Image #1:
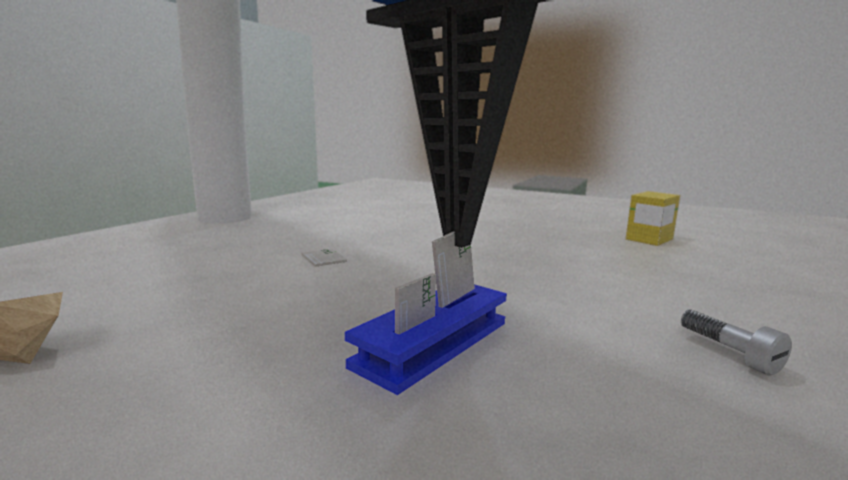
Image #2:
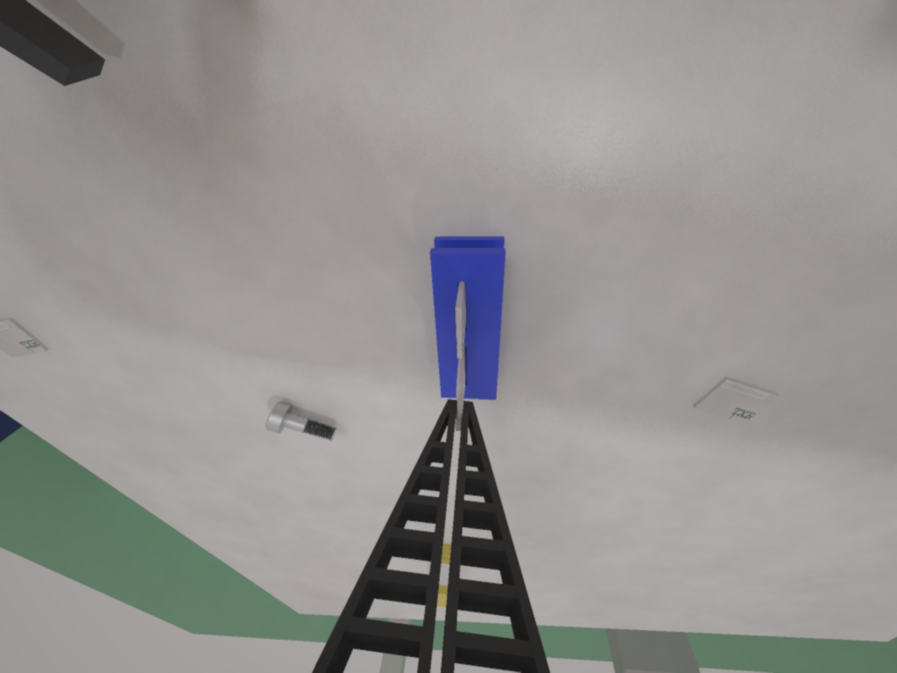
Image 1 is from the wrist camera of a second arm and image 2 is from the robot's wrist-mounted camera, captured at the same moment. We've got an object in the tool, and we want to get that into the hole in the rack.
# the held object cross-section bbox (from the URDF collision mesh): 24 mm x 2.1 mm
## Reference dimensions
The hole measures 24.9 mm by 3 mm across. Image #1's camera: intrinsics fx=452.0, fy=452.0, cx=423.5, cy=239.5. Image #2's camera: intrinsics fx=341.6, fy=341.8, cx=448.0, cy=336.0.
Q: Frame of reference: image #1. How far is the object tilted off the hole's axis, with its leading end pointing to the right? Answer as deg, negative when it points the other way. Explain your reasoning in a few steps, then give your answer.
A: Leading end at (457, 297)
30 mm back along its center line: (451, 237)
If it were straight, that would be at (459, 236)
The difference has a component of 7.8 px to the left
At about 2.2 px/mm, that's 7.8 / 2.2 = 3.5 mm
Its back end leans asin(3.5 / 30) = 7° that way, so its leading end points to the right
Answer: 7

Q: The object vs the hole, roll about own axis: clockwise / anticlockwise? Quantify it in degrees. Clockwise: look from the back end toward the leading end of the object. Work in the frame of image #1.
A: Clockwise, 5°

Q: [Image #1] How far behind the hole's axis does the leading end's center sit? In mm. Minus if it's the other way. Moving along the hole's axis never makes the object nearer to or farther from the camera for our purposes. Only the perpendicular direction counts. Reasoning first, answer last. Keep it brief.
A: Image #1: leading end at (457, 297), hole at (461, 299)
Image #2: leading end at (460, 363), hole at (463, 367)
Let g be the gap along the axis, d the offset away from image #1's camera, and s the offset to the right in image #1
s ≈ -1.9 mm
In image #1 it looks 0.8 mm out along the axis: 0.92 g + 0.38 d = 0.8
In image #2 it looks -1.5 mm across the axis (right is positive): 0.63 d - 0.78 s = -1.5
Solving: g = 2.8 mm, d = -4.7 mm
Answer: -4.7

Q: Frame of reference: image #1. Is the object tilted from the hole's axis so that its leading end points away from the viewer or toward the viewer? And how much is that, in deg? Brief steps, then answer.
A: If it were straight, the object would be seen about 68° from end-on
It's seen about 64° from end-on
Its back end leans 68 - 64 = 4° toward the viewer, so its leading end points away from the viewer
Answer: Away, 4°
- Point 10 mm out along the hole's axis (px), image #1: (462, 280)
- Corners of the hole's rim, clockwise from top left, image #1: (443, 306), (472, 291), (477, 293), (448, 308)
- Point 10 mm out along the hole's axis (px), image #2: (462, 381)
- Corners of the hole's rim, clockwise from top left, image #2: (459, 347), (466, 347), (466, 385), (460, 385)
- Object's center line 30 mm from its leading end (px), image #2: (460, 406)
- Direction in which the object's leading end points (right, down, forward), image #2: [0.04, -0.50, 0.86]
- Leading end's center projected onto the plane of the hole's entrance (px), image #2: (460, 359)
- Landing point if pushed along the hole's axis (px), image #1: (457, 303)
